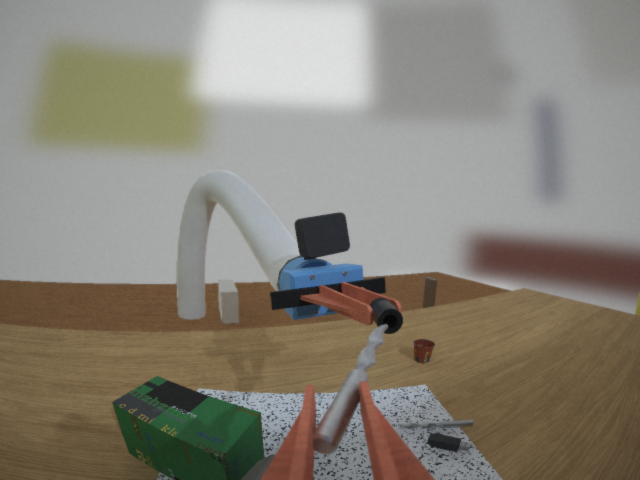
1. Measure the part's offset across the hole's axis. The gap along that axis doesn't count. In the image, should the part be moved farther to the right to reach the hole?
Yes
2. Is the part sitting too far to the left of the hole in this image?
Yes
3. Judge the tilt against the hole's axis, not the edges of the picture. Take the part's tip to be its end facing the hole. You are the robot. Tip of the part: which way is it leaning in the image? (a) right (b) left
a
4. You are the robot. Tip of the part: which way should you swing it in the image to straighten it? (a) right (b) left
b
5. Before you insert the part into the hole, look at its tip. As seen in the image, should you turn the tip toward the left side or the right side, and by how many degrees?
The left side, 20 degrees
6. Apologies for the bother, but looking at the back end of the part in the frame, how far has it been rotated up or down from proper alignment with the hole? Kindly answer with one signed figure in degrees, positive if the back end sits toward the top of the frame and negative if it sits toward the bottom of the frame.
-6°
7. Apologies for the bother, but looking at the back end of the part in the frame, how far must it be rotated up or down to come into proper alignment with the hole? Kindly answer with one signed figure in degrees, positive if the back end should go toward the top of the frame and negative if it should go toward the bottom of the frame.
+6°
